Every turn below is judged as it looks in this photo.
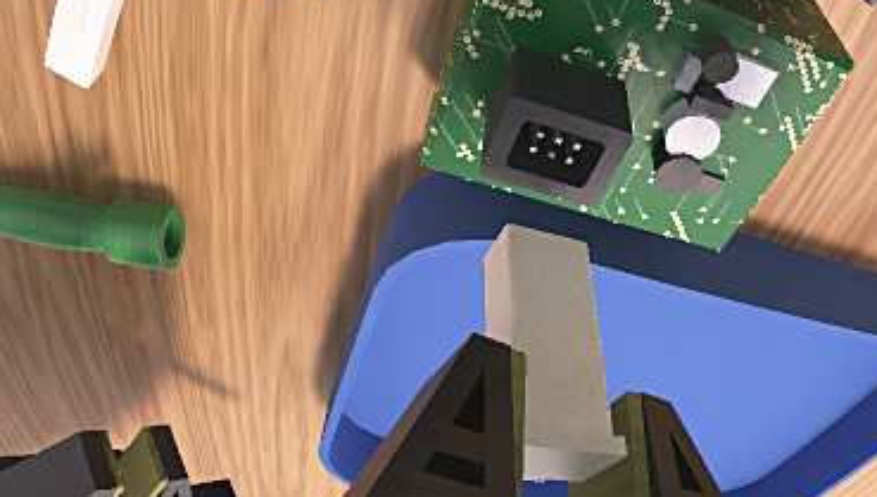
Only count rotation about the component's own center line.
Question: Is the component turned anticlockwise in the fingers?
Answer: yes

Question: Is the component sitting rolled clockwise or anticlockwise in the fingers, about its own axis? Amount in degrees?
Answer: 6° anticlockwise
